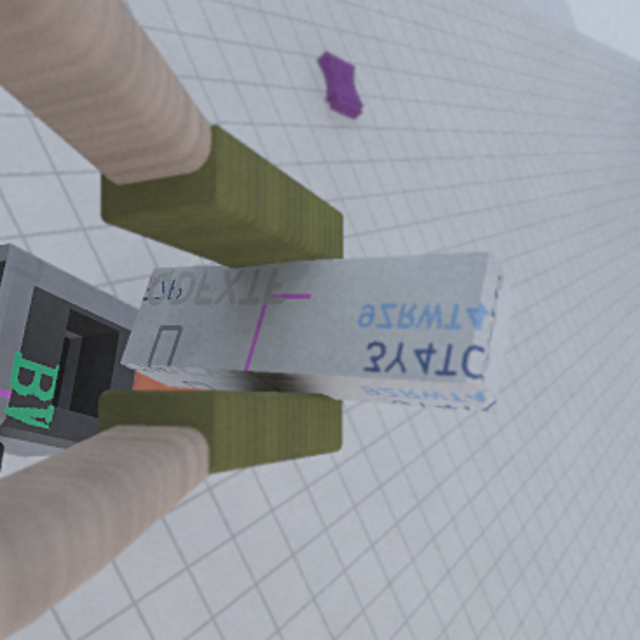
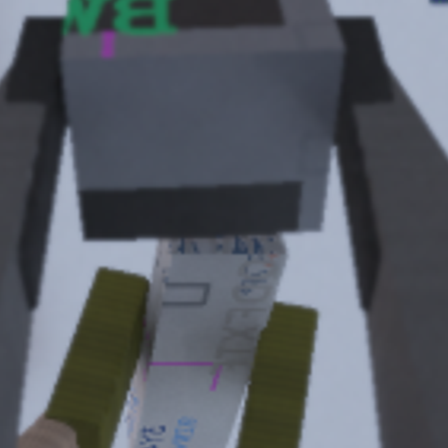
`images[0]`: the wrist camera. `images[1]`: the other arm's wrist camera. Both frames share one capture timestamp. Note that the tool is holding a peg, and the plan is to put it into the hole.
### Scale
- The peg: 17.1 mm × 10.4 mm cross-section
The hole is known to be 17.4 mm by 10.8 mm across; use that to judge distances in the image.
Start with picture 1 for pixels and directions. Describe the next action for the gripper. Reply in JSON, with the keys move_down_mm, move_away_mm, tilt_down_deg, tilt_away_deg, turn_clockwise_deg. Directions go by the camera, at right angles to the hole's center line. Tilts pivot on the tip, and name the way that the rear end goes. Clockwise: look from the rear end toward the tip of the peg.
{"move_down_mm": 4.7, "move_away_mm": -2.6, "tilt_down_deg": -7, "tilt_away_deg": 6, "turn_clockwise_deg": -4}
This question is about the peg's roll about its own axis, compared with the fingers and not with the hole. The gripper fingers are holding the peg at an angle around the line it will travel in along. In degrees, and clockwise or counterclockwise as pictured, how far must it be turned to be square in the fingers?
19 degrees, counterclockwise
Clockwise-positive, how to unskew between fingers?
-19°
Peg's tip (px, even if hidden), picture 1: (156, 328)
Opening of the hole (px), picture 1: (87, 365)
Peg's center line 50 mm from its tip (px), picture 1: (423, 332)
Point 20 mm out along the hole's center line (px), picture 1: (176, 354)
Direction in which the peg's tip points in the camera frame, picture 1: [-0.89, -0.07, 0.44]
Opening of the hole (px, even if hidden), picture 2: (189, 151)
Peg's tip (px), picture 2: (226, 223)
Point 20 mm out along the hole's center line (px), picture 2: (190, 250)
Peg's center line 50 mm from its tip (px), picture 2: (179, 416)
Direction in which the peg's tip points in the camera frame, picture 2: [0.14, -0.85, -0.51]
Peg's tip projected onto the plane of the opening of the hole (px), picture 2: (228, 149)
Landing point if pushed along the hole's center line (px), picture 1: (94, 337)
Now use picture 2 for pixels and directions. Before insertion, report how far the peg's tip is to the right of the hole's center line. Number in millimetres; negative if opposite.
5.3
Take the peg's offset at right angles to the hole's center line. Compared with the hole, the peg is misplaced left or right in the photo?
Right
